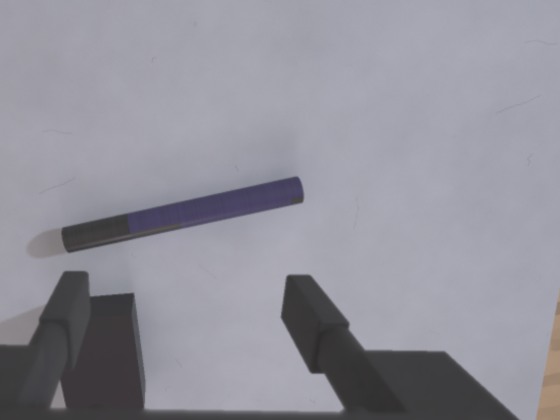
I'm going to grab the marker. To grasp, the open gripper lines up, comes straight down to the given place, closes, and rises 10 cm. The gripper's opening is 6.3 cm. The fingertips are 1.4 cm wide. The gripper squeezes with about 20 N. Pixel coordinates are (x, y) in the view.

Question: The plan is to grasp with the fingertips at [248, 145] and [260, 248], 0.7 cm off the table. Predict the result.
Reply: It's held firmly, and lifts cleanly.
